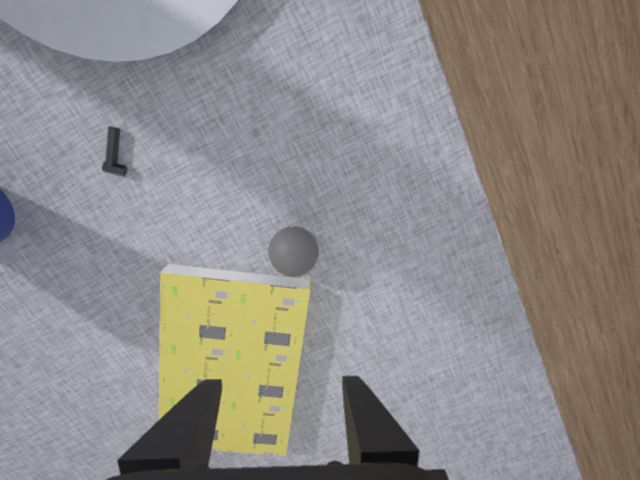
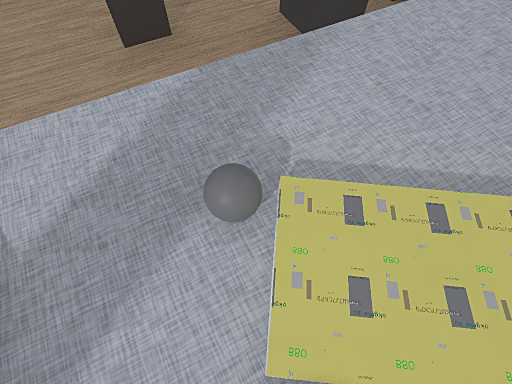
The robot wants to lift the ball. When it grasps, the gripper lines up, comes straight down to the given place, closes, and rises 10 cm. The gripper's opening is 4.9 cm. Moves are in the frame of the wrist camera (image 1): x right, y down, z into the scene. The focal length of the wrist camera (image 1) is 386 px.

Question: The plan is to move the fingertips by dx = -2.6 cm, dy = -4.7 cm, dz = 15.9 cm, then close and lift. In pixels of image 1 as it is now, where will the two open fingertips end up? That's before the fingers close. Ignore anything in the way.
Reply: [239, 254] and [299, 253]

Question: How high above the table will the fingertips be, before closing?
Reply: 2.9 cm

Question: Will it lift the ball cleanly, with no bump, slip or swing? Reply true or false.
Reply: false

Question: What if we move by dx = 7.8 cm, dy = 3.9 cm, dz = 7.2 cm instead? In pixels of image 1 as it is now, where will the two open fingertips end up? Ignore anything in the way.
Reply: [383, 403] and [465, 401]

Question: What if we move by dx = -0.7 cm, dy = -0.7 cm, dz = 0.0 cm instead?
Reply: [204, 365] and [324, 362]

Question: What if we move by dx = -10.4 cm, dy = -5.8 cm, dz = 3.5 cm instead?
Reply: [32, 240] and [131, 239]

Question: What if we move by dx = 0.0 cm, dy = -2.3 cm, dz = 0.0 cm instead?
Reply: [222, 326] and [341, 324]

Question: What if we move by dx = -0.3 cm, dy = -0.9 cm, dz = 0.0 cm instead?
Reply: [214, 360] and [334, 357]

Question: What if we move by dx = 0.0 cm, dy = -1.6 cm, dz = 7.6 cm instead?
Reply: [254, 309] and [334, 308]

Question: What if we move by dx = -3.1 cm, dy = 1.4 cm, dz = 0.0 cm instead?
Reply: [146, 418] and [267, 414]
